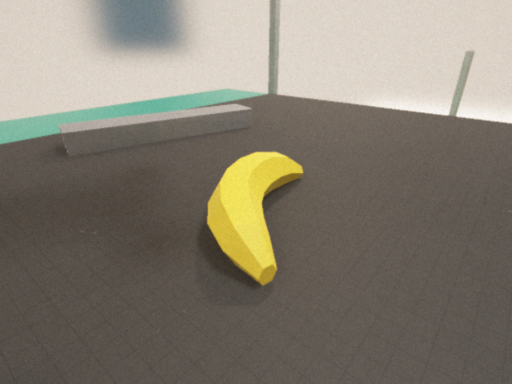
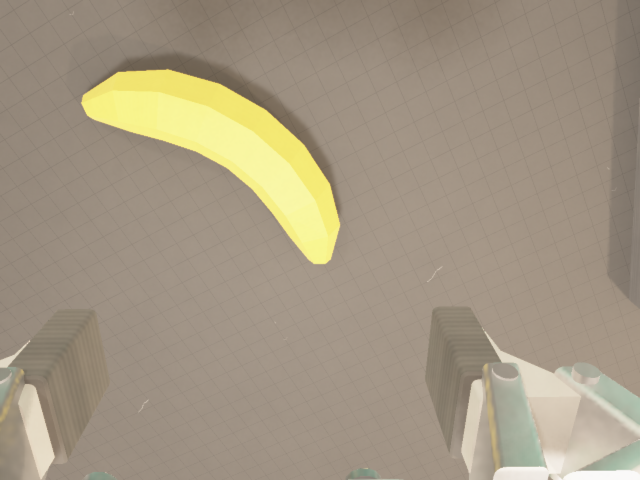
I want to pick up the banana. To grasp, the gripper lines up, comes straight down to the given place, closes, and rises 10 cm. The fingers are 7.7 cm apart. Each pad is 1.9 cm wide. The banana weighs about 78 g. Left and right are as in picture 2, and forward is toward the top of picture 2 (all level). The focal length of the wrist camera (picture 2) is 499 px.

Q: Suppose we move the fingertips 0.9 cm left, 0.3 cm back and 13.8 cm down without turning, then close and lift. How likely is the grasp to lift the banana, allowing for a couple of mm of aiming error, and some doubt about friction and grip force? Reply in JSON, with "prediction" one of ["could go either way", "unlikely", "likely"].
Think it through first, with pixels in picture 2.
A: Open fingertips: [192, 185] and [348, 185]
Their height above the table: 1.1 cm
Way in: clear.
The fingers overlap it by 1.8 cm from their tips.
Width at the pads: 4.9 cm
Once gripped, the pads press on it about 5° from head-on.
Weight: about 78 g
Center of mass: [237, 152], 2.9 cm horizontally from the middle of where it's gripped
The pads can hold that.
Answer: {"prediction": "likely"}

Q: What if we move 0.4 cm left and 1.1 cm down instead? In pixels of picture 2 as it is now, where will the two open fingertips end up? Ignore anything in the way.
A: [105, 322] and [403, 320]

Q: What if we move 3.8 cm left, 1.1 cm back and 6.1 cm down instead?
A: [66, 274] and [283, 273]

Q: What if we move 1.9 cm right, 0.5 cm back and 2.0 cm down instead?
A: [203, 319] and [479, 317]
